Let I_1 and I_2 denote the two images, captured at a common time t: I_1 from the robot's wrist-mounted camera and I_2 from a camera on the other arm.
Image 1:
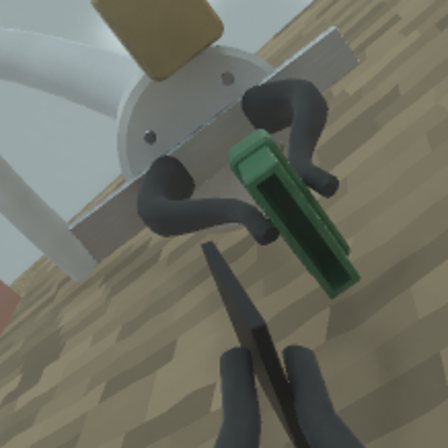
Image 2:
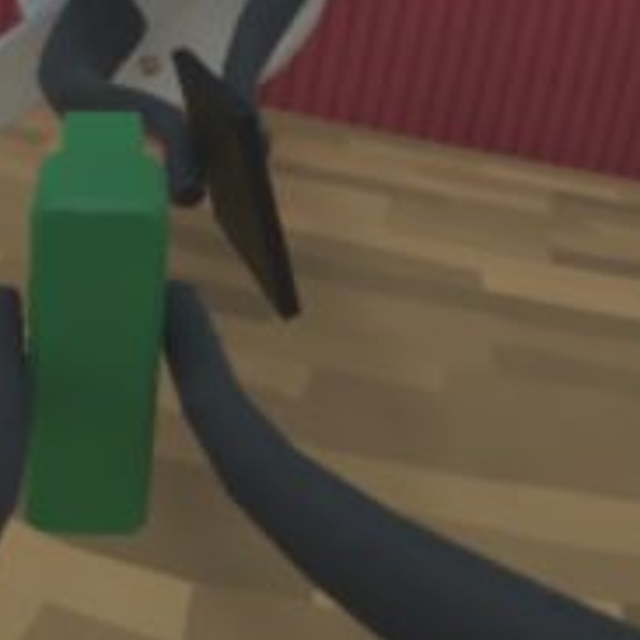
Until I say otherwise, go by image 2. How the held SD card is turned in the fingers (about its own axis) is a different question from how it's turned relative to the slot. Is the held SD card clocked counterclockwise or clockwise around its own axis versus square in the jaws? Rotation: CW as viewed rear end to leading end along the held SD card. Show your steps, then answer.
Across its leading end, its midline runs from (260, 223) to (279, 216)
Square in the fingers, that would run from (261, 226) to (278, 213)
So it's rolled about 20° counterclockwise
=> Counterclockwise
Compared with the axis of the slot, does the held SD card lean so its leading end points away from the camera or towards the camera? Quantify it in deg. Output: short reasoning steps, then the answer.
Leading end at (270, 220)
30 mm back along its center line: (204, 139)
If it were straight, that would be at (239, 121)
The difference has a component of 10.6 px away from the camera
At about 7.3 px/mm, that's 10.6 / 7.3 = 1.5 mm
Its rear end leans asin(1.5 / 30) = 3° that way, so its leading end points towards the camera
=> Towards, 3 deg
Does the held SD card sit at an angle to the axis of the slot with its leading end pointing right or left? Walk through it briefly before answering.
Leading end at (270, 220)
30 mm back along its center line: (204, 139)
If it were straight, that would be at (239, 121)
The difference has a component of 36.9 px left
At about 7.85 px/mm, that's 36.9 / 7.85 = 4.7 mm
Its rear end leans asin(4.7 / 30) = 9° that way, so its leading end points right
=> Right
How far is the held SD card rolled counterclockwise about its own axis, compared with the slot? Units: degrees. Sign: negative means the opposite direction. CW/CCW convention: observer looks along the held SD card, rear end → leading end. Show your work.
Across its leading end, its midline runs from (260, 223) to (279, 216)
Matched to the slot, that would run from (260, 220) to (280, 219)
So it's rolled about 16° clockwise
=> -16
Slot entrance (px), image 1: (305, 234)
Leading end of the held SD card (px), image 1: (229, 300)
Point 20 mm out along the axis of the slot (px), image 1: (329, 279)
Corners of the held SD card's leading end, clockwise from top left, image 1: (200, 244), (211, 239), (255, 351), (244, 356)
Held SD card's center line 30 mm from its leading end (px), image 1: (281, 390)
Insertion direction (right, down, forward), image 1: [-0.03, -0.17, 0.98]
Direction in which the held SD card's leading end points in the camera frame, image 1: [-0.19, -0.14, 0.97]
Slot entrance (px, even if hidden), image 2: (99, 251)
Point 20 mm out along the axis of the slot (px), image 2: (102, 173)
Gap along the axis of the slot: 6.3 mm
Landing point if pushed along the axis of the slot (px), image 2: (278, 247)
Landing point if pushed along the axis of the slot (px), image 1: (226, 285)
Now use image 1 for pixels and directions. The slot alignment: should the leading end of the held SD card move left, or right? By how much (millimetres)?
Right, 16.6 mm
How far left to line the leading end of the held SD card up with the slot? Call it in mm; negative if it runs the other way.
-16.6
